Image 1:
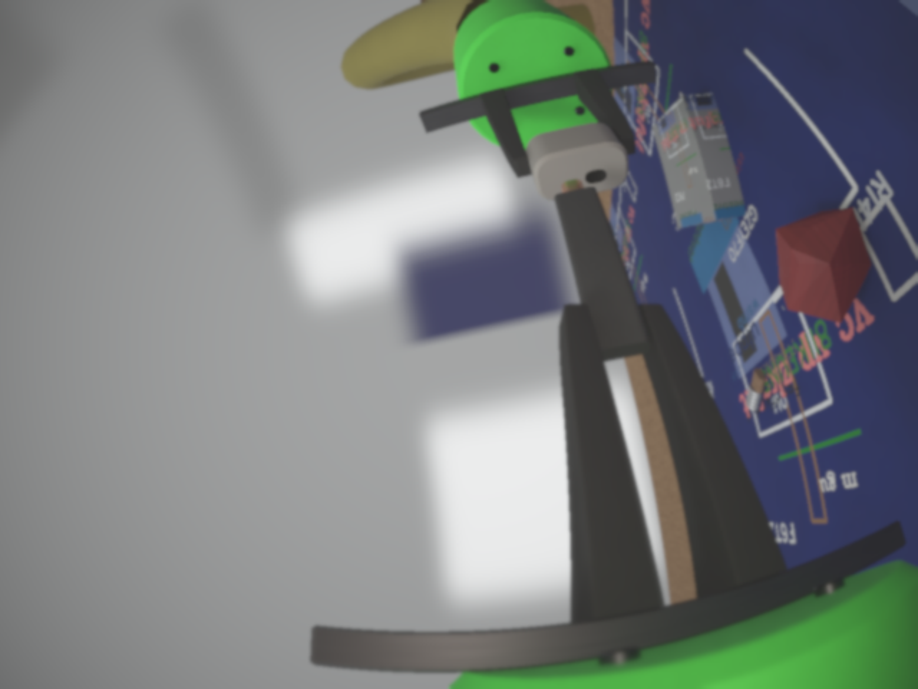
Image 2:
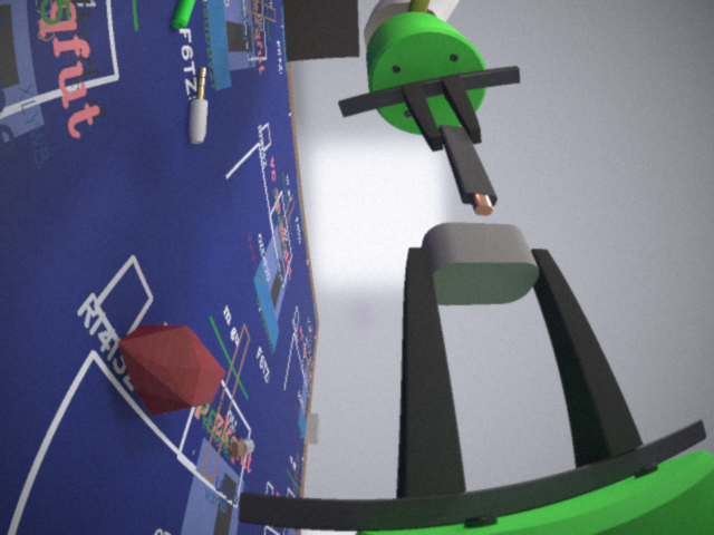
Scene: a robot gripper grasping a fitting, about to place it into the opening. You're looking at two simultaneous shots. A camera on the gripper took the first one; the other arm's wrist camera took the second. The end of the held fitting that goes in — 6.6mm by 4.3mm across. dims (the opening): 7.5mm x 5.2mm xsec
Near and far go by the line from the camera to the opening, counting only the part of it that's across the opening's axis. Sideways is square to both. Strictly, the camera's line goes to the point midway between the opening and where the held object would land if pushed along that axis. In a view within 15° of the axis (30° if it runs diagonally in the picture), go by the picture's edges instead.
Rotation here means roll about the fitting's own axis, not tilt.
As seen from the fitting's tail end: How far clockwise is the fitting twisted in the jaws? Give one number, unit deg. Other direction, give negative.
-19
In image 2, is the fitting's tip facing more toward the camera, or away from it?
Toward
